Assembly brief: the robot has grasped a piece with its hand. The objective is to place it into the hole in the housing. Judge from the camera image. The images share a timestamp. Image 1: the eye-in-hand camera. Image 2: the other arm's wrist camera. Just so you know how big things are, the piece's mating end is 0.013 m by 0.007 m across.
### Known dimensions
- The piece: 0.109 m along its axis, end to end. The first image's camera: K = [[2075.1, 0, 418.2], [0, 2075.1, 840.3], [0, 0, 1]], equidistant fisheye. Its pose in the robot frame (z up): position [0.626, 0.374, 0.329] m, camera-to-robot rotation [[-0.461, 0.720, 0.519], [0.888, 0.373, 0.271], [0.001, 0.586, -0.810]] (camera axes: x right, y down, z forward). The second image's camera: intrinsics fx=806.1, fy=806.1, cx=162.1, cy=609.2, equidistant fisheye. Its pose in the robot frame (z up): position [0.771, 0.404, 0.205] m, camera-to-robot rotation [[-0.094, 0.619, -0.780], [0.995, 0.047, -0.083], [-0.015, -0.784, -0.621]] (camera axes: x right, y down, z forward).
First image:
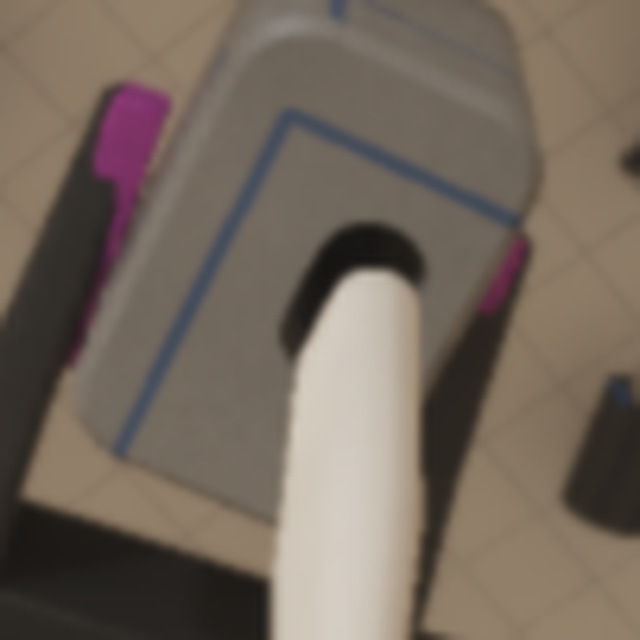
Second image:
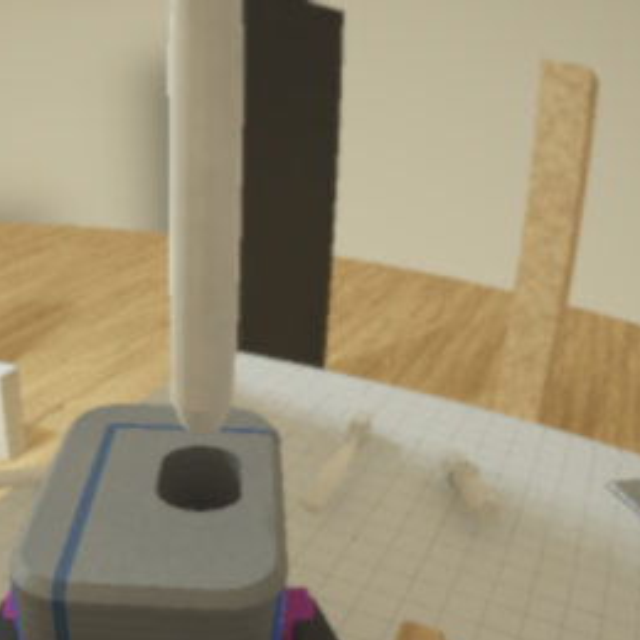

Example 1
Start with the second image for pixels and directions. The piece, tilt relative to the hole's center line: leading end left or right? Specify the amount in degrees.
0.2° right
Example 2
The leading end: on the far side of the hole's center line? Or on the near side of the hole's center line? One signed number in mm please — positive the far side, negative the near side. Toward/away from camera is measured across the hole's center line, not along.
1.2
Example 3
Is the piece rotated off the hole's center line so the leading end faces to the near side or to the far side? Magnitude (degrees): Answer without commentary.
0.2° to the far side
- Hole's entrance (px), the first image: [352, 305]
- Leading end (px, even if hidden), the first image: [358, 323]
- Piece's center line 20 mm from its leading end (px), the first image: [353, 421]
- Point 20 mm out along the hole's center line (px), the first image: [348, 397]
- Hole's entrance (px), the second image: [200, 476]
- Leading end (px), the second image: [203, 419]
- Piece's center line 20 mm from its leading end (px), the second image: [205, 251]
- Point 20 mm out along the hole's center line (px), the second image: [204, 315]
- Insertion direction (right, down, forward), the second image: [0.00, 0.78, 0.62]
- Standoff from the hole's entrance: 6.9 mm
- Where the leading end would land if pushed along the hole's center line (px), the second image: [202, 471]
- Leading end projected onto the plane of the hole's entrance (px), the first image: [360, 294]
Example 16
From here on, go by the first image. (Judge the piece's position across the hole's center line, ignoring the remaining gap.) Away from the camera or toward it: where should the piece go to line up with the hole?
Away from it
